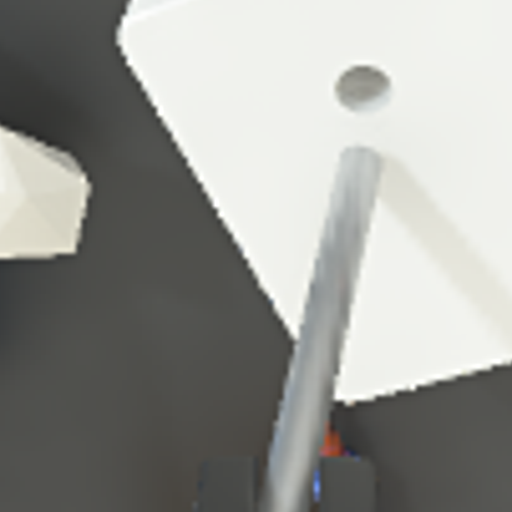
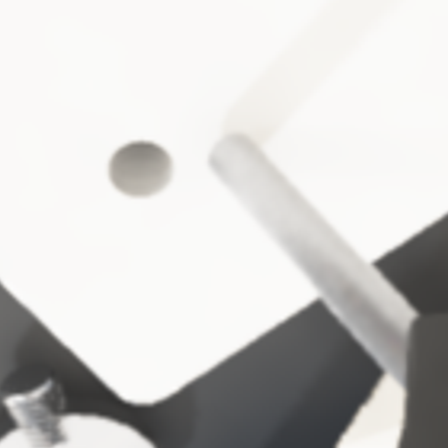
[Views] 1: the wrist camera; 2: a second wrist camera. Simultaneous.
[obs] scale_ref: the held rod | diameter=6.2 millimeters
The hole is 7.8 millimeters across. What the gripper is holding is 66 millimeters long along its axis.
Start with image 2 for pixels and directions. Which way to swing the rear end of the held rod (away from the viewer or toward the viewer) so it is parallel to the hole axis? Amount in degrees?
6° toward
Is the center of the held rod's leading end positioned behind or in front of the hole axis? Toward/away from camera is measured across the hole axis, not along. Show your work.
Image 2: leading end at (229, 154), hole at (141, 169)
Image 1: leading end at (362, 156), hole at (363, 90)
Let g be the gap along the axis, d the offset away from image 2's camera, and s the offset to the right in image 2
s ≈ 10.2 mm
In image 2 it looks -0.5 mm out along the axis: 0.5 g + 0.87 d - 0.04 s = -0.5
In image 1 it looks 0.7 mm across the axis (right is positive): -1.0 d = 0.7
Solving: g = 1.0 mm, d = -0.7 mm
So: In front
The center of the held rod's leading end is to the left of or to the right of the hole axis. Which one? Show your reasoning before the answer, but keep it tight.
Leading end at (229, 154), hole at (141, 169)
Gap along the axis ≈ 1.1 mm
Pushed straight in, it lands at (228, 149)
Its miss has a component of 89.9 px to the right
Scale that way ≈ 8.83 px/mm
Offset = 89.9 / 8.83 = 10.2 mm
So: Right
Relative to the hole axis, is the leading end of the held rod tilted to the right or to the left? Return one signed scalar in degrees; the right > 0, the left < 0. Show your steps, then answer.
Leading end at (229, 154)
30 mm back along its center line: (359, 295)
If it were straight, that would be at (262, 299)
The difference has a component of 97.6 px to the right
At about 9.83 px/mm, that's 97.6 / 9.83 = 9.9 mm
Its rear end leans asin(9.9 / 30) = 19° that way, so its leading end points to the left
So: -19
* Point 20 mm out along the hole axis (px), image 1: (355, 175)
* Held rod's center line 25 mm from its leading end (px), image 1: (327, 310)
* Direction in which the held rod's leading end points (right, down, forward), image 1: [0.20, -0.88, 0.43]
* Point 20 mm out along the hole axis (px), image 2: (154, 263)
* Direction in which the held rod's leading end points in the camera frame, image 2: [-0.54, -0.55, 0.64]
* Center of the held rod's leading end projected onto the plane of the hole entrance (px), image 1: (362, 152)
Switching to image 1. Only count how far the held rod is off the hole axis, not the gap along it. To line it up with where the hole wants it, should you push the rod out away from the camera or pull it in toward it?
Pull in
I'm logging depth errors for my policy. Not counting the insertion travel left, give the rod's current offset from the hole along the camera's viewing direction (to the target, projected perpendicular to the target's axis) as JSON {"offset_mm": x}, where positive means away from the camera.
{"offset_mm": 10.2}
